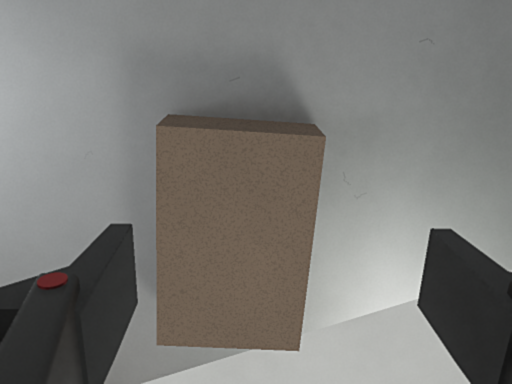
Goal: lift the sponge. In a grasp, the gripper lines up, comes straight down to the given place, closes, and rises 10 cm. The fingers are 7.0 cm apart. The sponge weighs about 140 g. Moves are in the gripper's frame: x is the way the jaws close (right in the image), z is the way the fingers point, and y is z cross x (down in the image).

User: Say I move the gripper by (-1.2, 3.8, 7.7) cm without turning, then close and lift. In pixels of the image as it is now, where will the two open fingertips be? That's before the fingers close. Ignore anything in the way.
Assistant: (153, 256) and (313, 258)

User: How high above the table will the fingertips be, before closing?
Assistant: 1.7 cm

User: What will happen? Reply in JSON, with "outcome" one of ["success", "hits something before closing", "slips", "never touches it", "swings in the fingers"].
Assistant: {"outcome": "success"}
